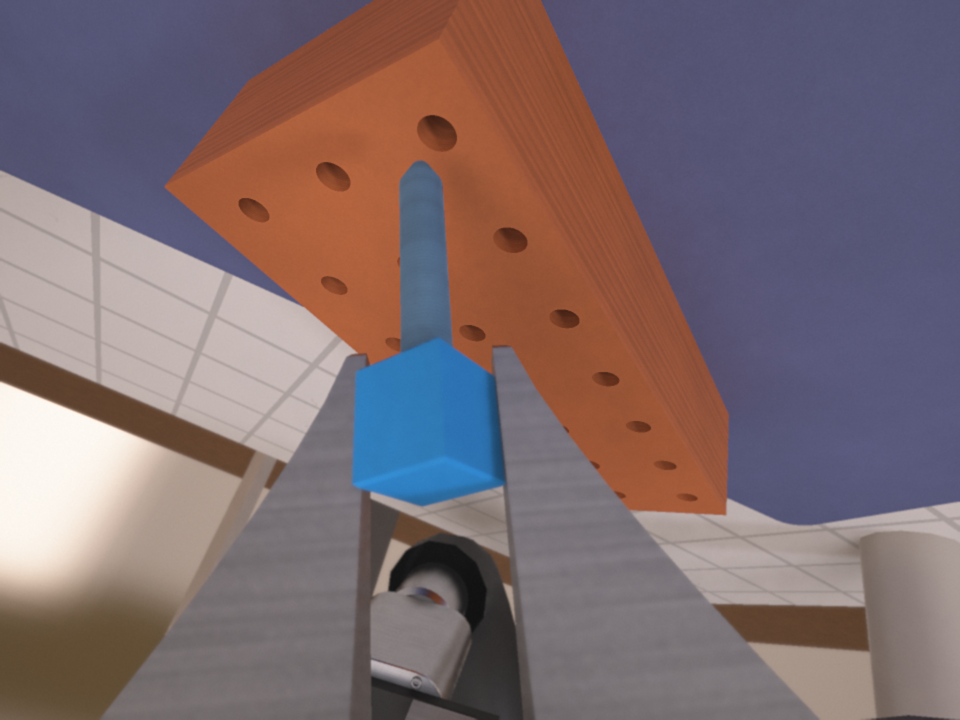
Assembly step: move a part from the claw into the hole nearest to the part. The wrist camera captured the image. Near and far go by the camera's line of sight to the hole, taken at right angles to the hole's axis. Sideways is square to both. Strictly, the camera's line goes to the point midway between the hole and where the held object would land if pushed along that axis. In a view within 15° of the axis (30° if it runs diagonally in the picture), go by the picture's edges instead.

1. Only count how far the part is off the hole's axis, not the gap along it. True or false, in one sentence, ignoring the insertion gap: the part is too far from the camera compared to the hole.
False, it is not too far from the camera.
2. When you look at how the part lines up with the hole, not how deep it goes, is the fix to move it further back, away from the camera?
Yes
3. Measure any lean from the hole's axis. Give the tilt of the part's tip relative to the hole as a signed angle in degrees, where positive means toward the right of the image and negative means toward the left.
-18°
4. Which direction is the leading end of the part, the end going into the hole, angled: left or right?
left
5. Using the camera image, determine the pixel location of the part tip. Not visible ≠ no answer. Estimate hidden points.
(420, 167)
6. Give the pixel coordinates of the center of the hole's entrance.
(436, 133)
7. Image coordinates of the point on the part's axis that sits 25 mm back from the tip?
(424, 283)
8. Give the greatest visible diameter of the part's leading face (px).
18 px
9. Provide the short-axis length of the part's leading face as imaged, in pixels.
14 px
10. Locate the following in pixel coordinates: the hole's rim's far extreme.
(430, 148)
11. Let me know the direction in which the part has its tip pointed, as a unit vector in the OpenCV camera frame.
[-0.08, -0.87, 0.49]
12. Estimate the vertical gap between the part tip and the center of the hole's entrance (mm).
11 mm
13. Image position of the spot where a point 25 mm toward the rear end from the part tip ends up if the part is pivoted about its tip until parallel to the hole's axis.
(370, 276)
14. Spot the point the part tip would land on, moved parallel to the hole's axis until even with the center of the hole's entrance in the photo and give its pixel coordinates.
(437, 129)
